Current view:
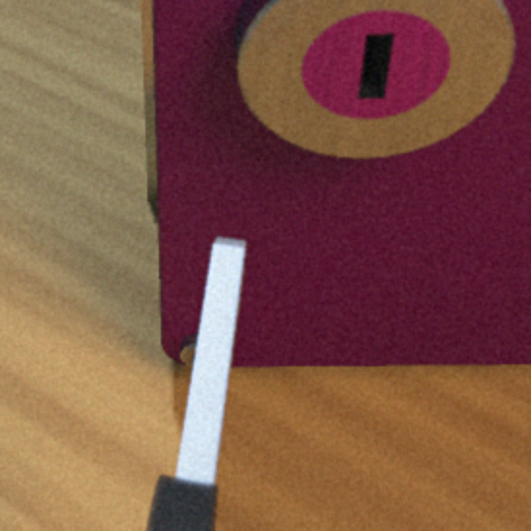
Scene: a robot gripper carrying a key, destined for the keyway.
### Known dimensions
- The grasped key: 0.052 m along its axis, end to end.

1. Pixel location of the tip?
(230, 248)

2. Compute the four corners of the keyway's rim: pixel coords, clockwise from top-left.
(366, 33), (394, 32), (384, 98), (357, 99)

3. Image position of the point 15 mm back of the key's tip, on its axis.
(206, 416)

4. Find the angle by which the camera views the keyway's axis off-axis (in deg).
44°

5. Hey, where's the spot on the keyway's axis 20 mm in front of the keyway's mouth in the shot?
(417, 235)

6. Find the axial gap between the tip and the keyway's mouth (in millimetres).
19.6 mm

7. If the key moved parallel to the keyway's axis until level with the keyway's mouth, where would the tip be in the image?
(218, 84)

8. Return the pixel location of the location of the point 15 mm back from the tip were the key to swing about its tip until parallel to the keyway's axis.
(243, 420)

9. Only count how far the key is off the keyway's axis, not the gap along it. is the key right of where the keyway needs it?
no

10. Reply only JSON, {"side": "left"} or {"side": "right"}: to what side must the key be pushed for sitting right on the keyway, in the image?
{"side": "right"}

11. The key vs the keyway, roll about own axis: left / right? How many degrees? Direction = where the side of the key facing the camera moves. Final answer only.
Right, 1°

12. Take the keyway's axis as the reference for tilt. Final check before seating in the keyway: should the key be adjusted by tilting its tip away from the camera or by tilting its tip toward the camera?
It should be adjusted by tilting its tip 2° toward the camera.

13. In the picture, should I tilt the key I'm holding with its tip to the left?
Yes

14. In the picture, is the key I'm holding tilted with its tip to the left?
No
